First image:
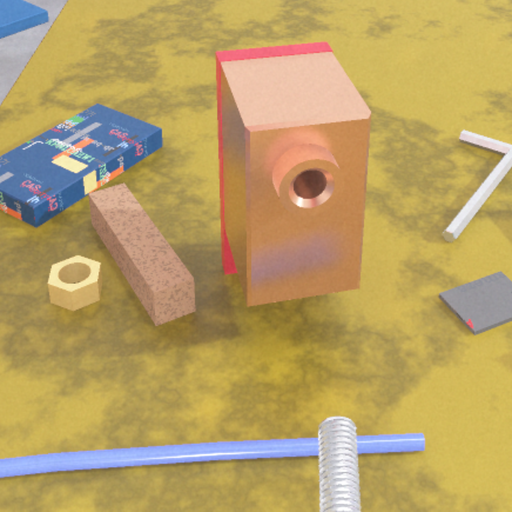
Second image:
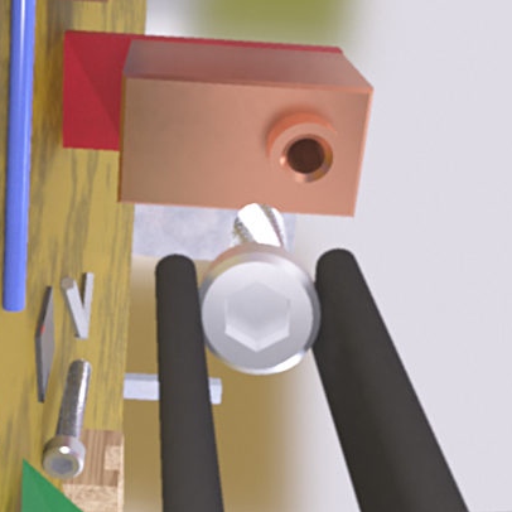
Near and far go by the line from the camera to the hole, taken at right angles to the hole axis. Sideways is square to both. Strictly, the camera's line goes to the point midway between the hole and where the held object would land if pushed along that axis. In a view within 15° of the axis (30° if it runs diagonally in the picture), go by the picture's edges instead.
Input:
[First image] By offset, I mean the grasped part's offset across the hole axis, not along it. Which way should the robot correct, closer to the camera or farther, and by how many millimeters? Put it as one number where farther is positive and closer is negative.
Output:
-17.6 mm
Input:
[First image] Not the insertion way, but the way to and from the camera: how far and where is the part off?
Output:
17.6 mm too far from the camera
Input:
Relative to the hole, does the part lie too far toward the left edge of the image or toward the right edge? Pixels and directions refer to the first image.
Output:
It lies too far toward the left edge.
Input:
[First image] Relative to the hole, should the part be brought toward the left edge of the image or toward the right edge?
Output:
It should be brought toward the right edge.
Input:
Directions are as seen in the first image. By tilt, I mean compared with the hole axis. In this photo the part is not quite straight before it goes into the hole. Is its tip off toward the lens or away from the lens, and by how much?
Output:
Toward the lens, 2°
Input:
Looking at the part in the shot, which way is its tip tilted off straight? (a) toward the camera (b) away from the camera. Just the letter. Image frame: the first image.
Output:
a
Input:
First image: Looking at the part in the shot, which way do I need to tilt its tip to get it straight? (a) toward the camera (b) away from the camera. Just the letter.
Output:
b
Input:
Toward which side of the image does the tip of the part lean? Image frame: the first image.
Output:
Right
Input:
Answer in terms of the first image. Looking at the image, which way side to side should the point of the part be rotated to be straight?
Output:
Left
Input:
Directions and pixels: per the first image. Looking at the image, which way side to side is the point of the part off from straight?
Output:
Right
